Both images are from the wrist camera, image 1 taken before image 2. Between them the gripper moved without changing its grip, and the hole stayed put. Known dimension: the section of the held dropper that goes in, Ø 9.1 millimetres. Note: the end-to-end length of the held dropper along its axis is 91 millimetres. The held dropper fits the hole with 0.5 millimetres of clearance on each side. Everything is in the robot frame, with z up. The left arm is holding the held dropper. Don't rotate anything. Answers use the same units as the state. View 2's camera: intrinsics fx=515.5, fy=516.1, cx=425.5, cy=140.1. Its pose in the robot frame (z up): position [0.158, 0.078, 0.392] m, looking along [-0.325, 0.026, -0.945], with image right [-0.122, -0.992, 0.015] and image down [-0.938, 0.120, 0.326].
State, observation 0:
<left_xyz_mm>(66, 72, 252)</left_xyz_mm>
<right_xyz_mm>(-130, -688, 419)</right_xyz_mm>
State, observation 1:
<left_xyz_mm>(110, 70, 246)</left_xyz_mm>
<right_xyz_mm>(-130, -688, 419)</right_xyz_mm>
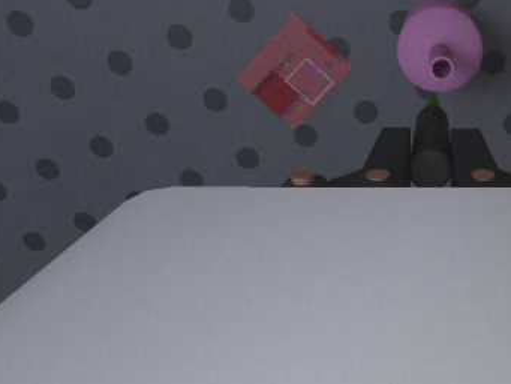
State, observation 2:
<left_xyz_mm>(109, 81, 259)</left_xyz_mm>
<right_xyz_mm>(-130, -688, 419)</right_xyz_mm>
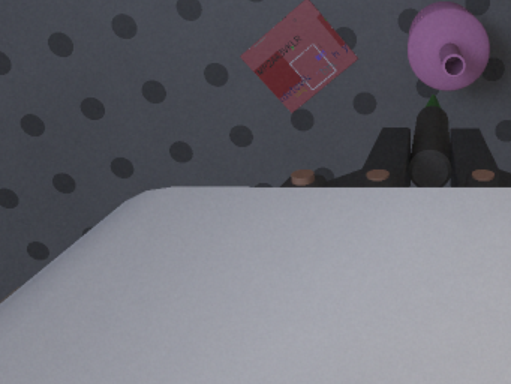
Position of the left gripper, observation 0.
(66, 72, 252)

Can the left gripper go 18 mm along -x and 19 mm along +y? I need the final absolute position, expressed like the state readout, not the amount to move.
(91, 100, 259)
